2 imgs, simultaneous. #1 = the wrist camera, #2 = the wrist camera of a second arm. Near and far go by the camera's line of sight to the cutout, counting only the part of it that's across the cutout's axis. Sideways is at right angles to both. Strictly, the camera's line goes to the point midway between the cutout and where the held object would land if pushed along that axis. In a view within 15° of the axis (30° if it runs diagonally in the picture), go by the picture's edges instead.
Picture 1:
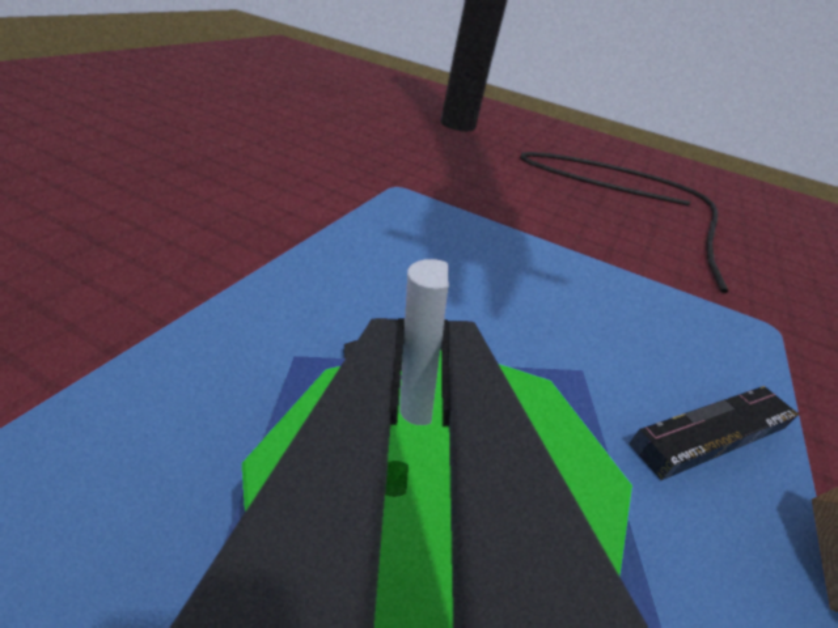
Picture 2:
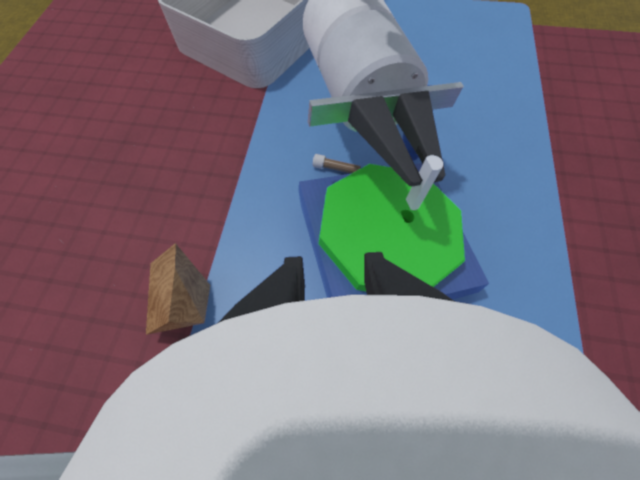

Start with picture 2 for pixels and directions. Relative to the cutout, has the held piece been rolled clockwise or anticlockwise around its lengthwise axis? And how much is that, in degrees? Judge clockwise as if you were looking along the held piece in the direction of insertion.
1° anticlockwise
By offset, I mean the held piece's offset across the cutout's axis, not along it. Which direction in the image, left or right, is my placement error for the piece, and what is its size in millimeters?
Left, 1 mm
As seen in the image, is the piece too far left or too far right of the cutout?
Too far left
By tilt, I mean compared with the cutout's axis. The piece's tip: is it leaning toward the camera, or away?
away
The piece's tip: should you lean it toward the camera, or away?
toward
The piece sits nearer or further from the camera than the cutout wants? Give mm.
Nearer, 8 mm.
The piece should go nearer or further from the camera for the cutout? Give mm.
Further, 8 mm.
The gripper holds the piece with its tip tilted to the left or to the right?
The tip is tilted to the right.
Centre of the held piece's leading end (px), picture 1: (419, 409)
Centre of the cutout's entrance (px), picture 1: (395, 478)
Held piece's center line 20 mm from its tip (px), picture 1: (424, 358)
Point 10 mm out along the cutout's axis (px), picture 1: (394, 459)
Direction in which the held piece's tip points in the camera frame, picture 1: [-0.06, 0.78, 0.62]
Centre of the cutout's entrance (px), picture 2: (406, 216)
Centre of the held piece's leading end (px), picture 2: (412, 203)
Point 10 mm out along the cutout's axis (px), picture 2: (410, 209)
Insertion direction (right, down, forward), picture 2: [-0.10, 0.47, 0.88]
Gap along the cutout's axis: 28 mm
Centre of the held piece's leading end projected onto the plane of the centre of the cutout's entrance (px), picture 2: (401, 222)
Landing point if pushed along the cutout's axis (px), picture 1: (418, 466)
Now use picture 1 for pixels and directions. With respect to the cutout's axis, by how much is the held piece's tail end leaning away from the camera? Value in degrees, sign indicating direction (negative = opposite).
0
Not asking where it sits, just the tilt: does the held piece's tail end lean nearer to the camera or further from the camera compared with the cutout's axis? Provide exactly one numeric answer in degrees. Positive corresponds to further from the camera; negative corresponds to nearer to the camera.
0
